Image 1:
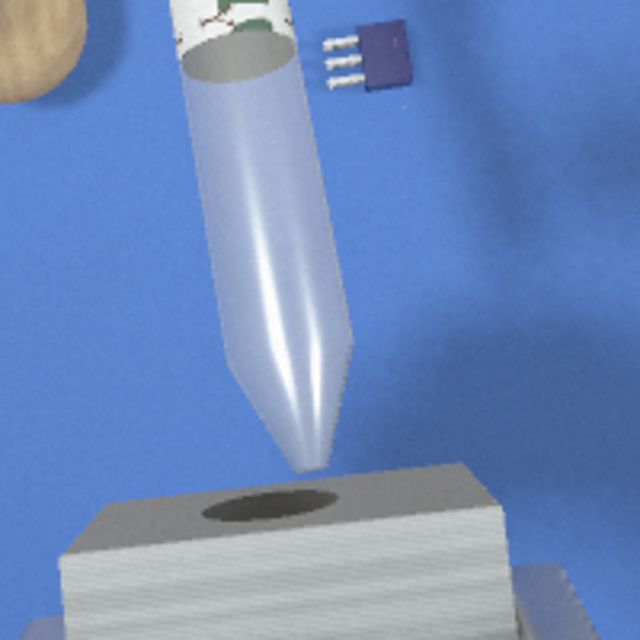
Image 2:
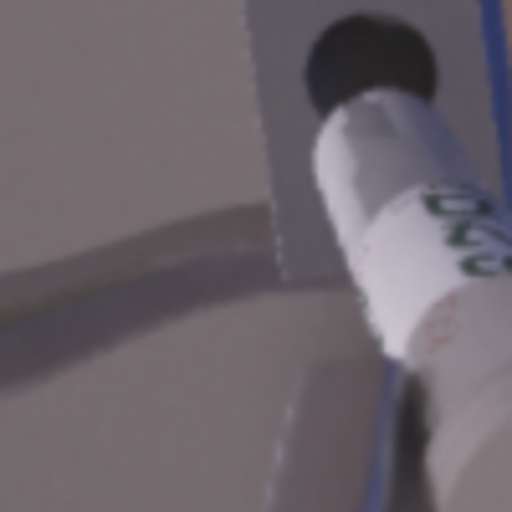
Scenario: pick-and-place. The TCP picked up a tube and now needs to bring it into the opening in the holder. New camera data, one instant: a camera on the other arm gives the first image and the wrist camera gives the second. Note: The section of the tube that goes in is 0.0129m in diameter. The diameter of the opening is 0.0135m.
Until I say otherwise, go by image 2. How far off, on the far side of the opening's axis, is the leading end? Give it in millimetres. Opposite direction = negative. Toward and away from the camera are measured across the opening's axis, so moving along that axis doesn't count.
4.2
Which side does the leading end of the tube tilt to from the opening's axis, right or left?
left
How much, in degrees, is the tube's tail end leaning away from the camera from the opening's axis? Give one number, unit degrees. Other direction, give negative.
-8.6
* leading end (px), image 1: (311,469)
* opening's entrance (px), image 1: (270,504)
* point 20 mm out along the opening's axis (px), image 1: (249,300)
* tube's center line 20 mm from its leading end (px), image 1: (276,272)
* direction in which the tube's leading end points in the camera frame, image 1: [0.18, 0.94, -0.29]
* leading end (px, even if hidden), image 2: (367,127)
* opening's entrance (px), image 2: (371,76)
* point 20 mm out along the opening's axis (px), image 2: (353,146)
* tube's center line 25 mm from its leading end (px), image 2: (404,196)
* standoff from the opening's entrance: 3.0 mm
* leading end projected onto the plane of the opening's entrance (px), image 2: (370,117)
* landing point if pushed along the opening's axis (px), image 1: (314,501)
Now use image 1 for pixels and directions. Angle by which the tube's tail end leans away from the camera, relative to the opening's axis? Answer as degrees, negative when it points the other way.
12.9
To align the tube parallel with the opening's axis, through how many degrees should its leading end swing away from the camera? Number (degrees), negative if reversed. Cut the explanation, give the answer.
12.9
